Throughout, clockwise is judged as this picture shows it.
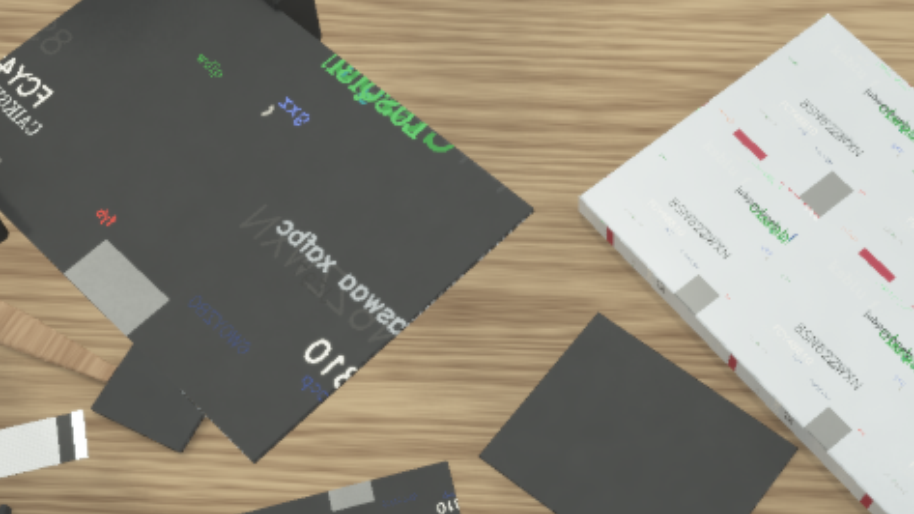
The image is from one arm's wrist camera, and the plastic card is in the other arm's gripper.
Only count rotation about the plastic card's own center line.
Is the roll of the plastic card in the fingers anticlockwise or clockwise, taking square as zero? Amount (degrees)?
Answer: Anticlockwise, 5.6°
